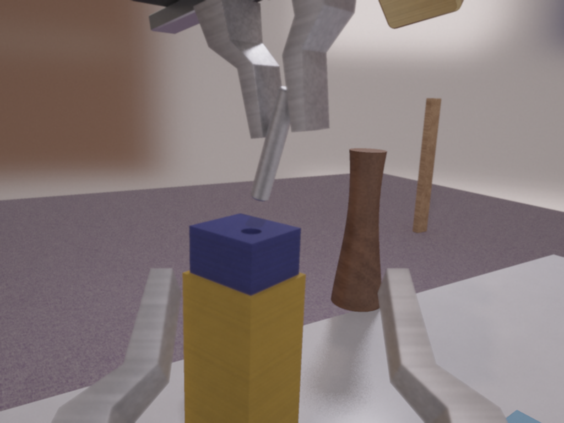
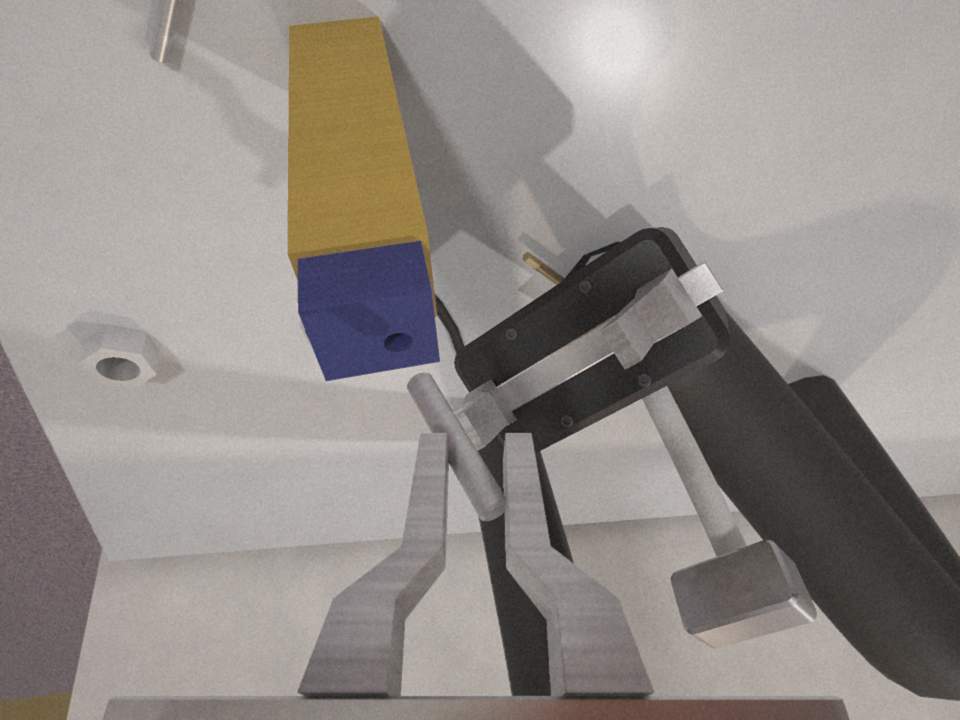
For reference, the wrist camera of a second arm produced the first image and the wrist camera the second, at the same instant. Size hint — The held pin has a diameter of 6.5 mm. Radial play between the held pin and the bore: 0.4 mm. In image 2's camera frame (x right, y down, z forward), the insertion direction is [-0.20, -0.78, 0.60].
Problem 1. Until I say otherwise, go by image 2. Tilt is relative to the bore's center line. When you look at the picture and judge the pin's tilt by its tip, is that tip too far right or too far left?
The tip is too far left.
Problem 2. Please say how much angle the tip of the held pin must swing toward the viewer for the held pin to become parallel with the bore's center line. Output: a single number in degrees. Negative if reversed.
1
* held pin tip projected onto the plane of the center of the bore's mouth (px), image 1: (258, 233)
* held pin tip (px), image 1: (259, 197)
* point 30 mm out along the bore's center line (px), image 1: (253, 144)
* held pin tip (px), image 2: (418, 380)
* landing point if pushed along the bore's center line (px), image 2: (411, 340)
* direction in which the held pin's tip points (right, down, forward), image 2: [-0.47, -0.69, 0.56]
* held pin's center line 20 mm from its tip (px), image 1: (274, 141)
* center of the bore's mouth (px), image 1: (251, 231)
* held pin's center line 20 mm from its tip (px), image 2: (456, 446)
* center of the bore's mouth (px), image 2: (398, 342)
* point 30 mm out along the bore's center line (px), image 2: (414, 448)
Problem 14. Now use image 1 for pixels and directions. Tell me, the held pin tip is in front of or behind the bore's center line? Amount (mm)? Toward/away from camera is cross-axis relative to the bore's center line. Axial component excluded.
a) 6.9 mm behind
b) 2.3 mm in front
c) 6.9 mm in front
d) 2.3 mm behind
b
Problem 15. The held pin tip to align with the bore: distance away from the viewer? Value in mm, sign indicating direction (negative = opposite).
2.3
